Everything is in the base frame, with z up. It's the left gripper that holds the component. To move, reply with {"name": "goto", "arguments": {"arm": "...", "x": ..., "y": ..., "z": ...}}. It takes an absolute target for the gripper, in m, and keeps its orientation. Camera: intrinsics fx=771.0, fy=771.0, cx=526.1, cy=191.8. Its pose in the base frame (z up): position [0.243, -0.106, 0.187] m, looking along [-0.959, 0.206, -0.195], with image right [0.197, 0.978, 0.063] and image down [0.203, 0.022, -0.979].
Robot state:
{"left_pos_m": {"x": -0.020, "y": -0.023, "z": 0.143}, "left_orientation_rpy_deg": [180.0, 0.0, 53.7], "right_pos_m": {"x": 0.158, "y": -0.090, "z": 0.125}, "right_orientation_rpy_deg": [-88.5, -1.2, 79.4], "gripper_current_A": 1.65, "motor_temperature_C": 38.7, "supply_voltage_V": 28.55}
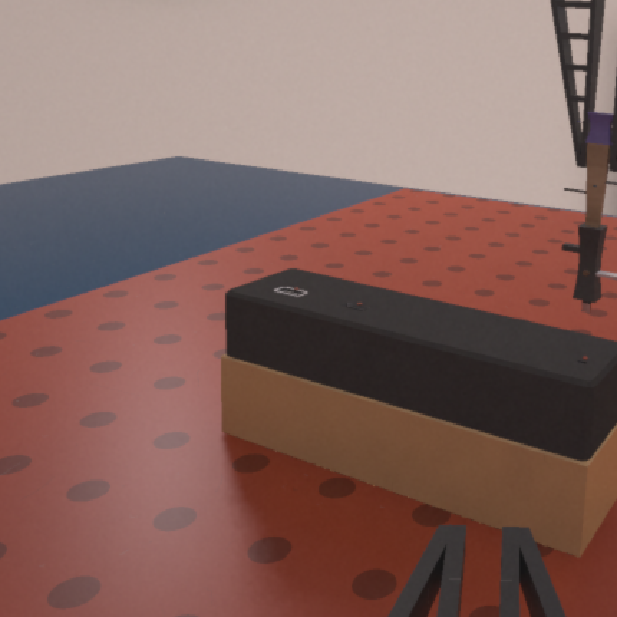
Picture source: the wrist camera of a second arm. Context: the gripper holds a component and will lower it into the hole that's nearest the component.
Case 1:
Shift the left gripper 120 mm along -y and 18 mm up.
{"name": "goto", "arguments": {"arm": "left", "x": -0.020, "y": -0.143, "z": 0.161}}

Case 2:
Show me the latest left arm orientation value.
[180.0, 0.0, 53.7]
